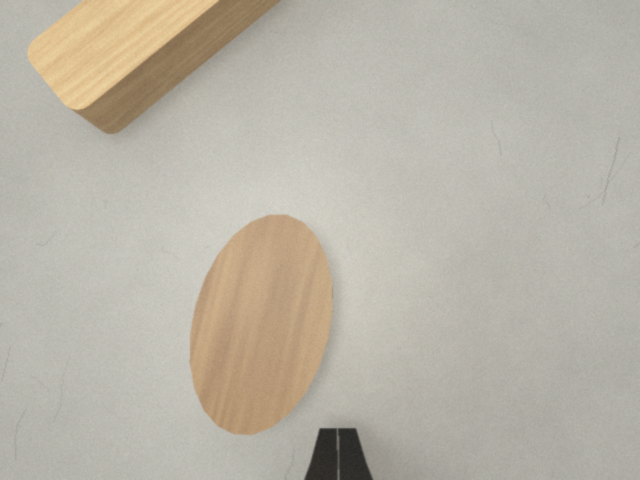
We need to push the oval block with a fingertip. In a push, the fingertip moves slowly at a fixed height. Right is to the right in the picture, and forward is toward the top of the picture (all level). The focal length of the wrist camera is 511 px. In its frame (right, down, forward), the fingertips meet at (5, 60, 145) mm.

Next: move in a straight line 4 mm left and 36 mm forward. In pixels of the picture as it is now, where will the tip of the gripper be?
(325, 324)

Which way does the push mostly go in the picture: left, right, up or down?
up

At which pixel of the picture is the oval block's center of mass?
(264, 321)

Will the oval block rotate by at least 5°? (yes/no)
yes
